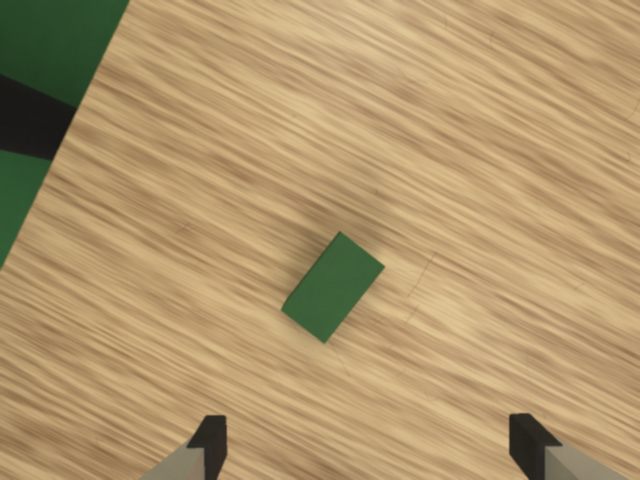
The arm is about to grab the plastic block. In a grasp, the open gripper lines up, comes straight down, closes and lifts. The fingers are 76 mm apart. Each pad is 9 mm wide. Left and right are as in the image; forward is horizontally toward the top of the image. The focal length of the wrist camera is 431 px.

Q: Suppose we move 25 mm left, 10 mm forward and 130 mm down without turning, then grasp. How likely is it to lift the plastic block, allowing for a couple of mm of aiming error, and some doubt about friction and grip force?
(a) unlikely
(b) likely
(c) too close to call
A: c

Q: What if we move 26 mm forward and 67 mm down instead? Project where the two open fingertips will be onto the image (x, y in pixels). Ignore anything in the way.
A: (263, 296) and (442, 294)

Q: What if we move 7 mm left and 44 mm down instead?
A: (235, 376) and (438, 374)
